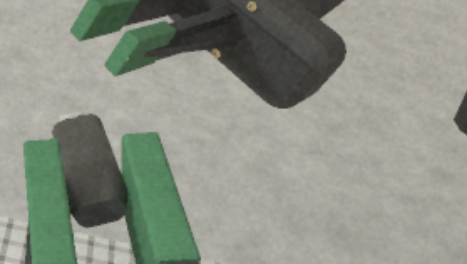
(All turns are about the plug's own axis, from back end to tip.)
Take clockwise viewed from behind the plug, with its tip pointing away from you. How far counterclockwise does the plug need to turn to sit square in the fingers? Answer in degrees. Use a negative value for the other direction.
-11
